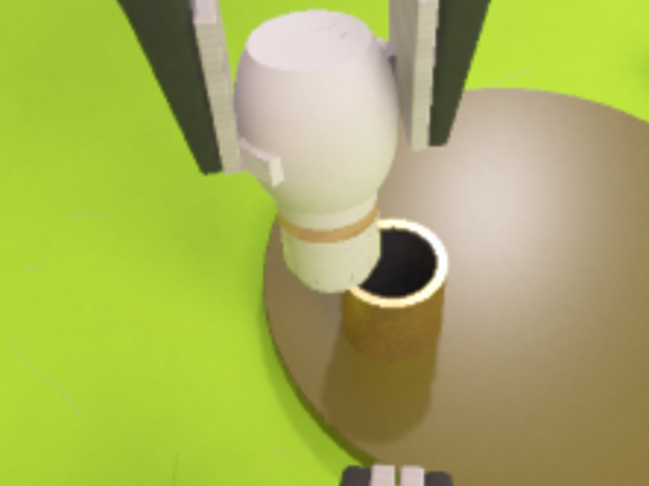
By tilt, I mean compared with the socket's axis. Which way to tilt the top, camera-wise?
Toward the camera.
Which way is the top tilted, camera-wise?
Away from the camera.
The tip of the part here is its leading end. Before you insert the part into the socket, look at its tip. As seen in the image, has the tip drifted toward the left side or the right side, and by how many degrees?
The right side, 2 degrees
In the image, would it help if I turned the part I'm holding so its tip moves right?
No
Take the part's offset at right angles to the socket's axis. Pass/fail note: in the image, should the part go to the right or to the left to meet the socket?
To the right
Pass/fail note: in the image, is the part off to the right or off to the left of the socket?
Off to the left
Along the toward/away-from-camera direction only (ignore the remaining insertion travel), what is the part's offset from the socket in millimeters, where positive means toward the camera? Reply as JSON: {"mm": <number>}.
{"mm": 13}
